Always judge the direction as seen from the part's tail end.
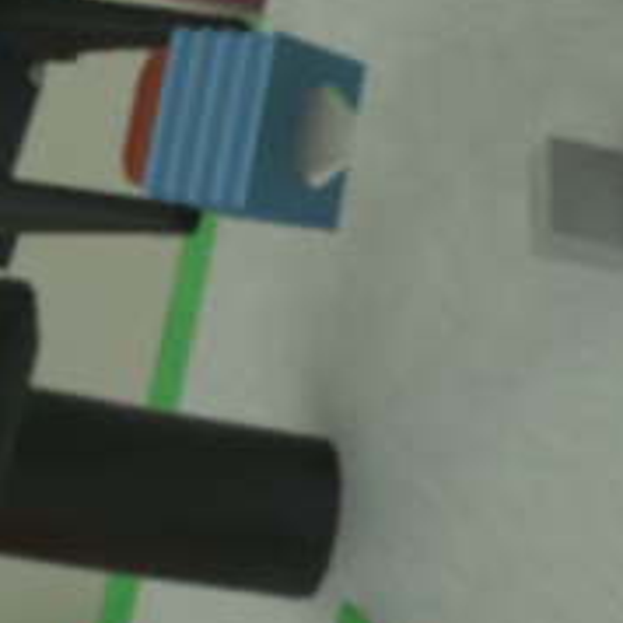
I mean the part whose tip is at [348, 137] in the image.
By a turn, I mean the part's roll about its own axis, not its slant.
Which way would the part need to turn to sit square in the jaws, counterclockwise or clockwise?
Counterclockwise
